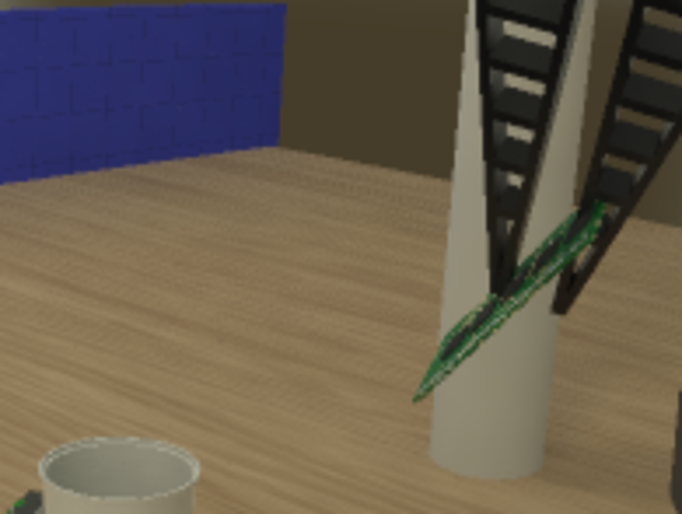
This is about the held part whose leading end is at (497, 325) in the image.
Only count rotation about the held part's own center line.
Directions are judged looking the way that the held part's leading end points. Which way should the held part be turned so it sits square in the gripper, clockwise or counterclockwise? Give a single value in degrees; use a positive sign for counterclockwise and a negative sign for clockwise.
-26
